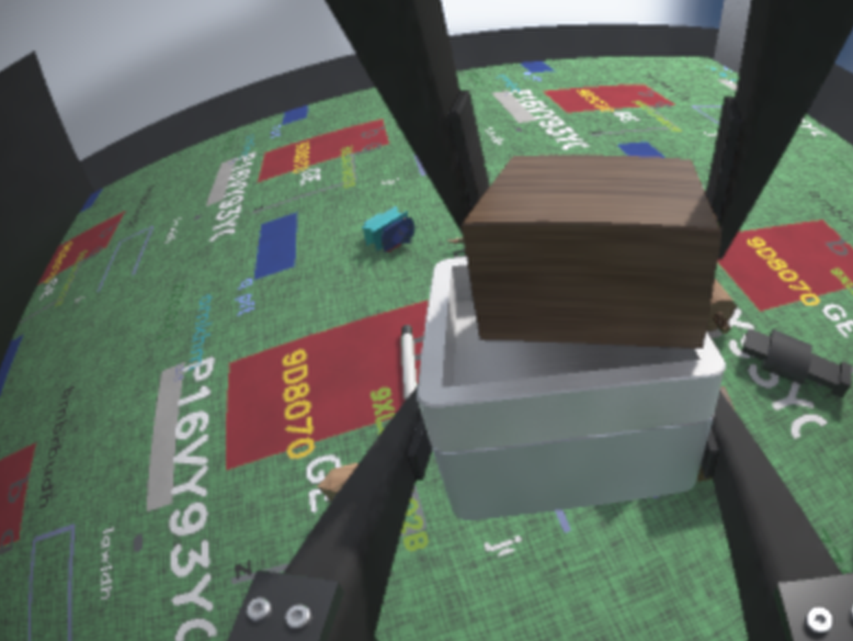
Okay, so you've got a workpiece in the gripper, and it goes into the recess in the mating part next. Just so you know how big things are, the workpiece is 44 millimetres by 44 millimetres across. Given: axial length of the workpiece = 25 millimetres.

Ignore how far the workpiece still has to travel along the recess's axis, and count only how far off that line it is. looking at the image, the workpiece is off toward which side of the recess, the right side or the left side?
the right side
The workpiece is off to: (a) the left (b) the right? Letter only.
b
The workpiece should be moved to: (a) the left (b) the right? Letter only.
a
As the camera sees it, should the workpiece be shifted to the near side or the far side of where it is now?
the near side
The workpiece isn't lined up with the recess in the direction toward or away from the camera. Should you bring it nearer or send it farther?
Nearer
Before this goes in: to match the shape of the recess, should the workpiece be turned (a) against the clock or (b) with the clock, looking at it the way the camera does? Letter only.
a
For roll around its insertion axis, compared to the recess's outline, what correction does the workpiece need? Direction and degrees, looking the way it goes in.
Counterclockwise 15°
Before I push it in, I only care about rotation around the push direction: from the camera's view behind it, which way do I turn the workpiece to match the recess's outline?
Counterclockwise
